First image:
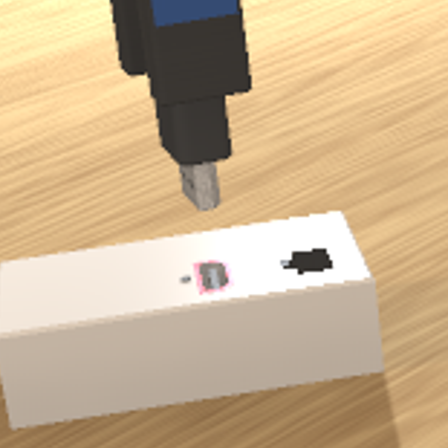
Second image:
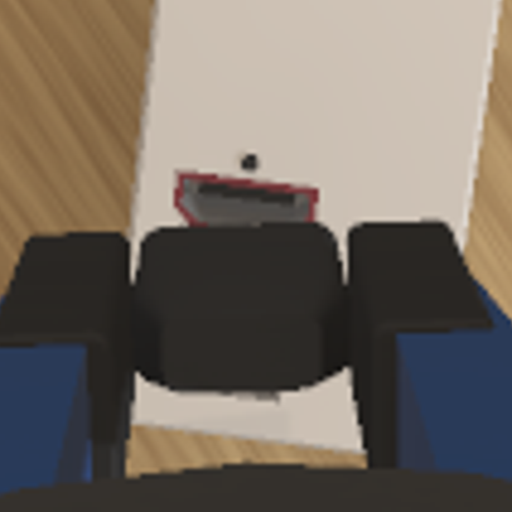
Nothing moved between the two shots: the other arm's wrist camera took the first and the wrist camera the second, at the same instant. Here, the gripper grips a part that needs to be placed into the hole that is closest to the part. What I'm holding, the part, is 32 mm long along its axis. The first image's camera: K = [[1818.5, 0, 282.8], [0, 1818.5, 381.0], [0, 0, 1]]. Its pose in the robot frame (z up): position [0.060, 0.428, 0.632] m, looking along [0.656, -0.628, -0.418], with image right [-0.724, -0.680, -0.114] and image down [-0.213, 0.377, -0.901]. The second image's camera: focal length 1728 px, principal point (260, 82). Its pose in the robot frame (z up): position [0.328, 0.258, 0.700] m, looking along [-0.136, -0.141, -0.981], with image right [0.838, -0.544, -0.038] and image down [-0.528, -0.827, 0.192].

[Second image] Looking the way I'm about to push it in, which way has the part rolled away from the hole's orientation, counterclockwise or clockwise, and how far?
Counterclockwise, 9°.
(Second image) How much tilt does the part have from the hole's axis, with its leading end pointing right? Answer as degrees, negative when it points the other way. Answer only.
-4
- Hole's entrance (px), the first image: (213, 275)
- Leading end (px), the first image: (203, 200)
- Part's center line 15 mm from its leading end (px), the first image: (191, 119)
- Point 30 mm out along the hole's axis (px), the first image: (191, 118)
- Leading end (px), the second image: (238, 243)
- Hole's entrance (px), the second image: (244, 207)
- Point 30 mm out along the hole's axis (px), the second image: (230, 289)
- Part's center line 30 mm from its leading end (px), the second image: (241, 344)
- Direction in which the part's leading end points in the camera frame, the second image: [-0.02, -0.20, 0.98]
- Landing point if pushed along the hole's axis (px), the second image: (245, 207)
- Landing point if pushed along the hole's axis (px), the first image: (213, 275)
